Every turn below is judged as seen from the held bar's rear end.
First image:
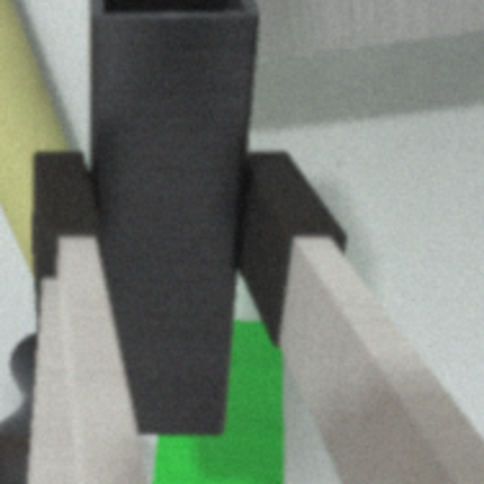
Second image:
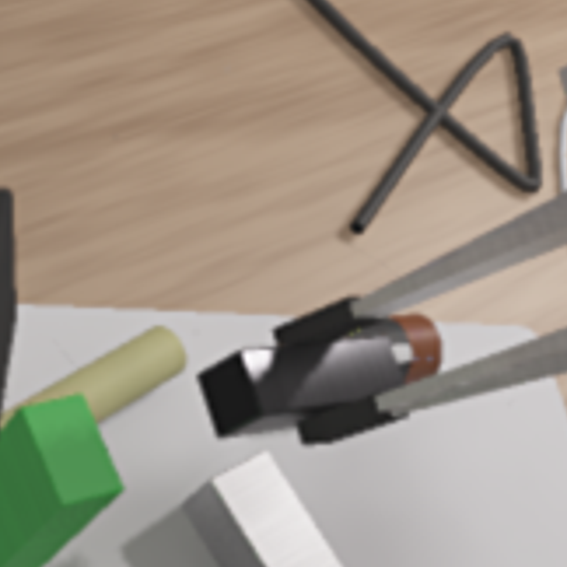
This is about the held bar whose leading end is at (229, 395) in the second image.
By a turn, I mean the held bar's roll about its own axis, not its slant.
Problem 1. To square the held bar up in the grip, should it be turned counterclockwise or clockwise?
Counterclockwise
